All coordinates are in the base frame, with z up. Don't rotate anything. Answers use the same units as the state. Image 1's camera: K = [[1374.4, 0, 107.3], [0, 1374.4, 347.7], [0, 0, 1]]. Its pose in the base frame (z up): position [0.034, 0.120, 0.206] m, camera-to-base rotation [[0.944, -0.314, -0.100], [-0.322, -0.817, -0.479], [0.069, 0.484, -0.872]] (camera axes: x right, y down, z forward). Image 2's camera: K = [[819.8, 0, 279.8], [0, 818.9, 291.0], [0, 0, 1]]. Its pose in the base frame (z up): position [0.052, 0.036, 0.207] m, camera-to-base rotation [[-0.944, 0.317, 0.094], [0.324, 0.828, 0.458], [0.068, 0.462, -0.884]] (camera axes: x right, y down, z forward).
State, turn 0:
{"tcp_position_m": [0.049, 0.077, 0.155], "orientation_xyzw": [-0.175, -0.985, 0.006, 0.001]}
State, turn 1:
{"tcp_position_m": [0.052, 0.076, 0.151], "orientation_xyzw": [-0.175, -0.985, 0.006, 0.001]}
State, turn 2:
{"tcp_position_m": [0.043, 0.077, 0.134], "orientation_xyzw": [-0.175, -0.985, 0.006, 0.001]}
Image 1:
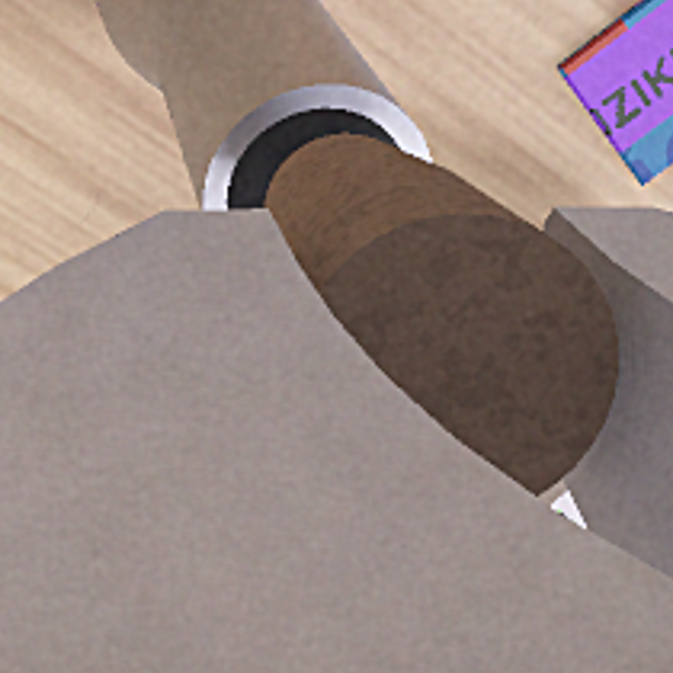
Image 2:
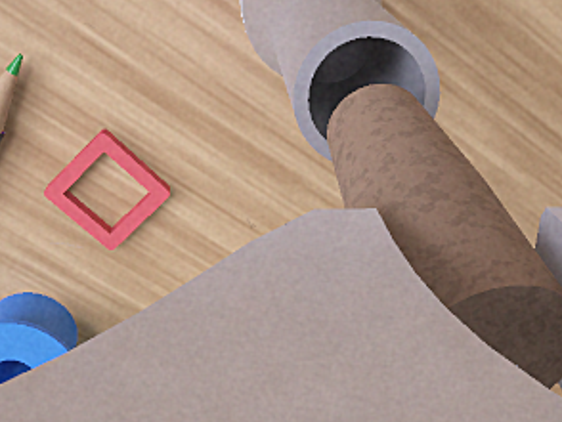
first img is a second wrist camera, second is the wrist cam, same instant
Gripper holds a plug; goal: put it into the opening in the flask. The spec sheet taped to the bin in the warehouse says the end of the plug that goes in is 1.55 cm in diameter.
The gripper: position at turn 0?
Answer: [0.049, 0.077, 0.155]
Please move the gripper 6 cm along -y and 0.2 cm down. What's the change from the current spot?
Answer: [0.000, -0.060, -0.002]
